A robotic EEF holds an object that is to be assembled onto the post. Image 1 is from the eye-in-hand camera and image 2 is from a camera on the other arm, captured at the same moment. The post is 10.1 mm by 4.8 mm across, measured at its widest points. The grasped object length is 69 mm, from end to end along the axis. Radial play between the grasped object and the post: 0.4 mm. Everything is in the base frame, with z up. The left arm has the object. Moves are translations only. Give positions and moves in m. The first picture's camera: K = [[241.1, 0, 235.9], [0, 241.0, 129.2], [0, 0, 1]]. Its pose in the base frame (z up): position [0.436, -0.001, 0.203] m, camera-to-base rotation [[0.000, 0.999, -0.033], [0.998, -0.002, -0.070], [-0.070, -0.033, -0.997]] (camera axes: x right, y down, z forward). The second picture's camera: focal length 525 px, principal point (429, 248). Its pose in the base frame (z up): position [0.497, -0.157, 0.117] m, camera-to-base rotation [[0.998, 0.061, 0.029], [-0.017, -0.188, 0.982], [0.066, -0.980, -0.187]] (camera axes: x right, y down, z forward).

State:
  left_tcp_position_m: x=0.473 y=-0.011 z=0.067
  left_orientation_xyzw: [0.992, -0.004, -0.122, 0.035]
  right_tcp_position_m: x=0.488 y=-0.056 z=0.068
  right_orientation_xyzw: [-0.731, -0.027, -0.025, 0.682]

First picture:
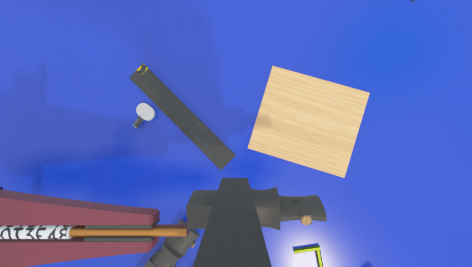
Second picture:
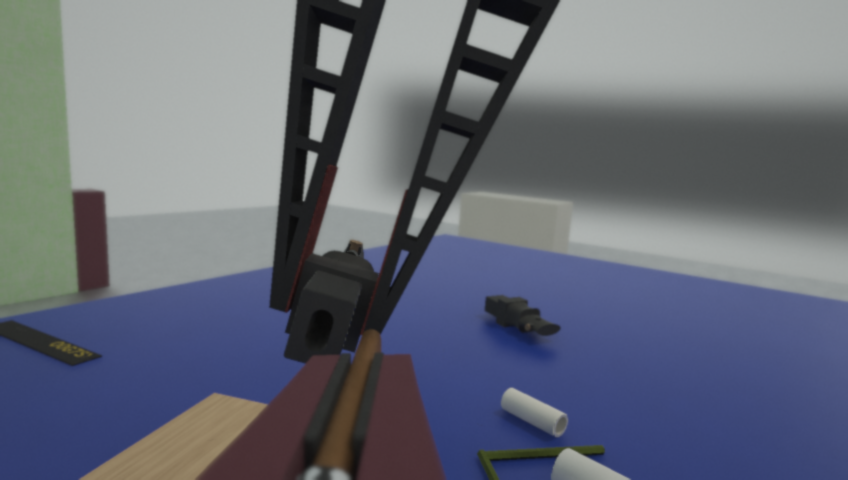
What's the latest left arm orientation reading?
[0.992, -0.004, -0.122, 0.035]

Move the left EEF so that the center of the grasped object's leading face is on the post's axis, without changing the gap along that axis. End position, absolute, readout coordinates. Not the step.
x=0.486 y=-0.011 z=0.064
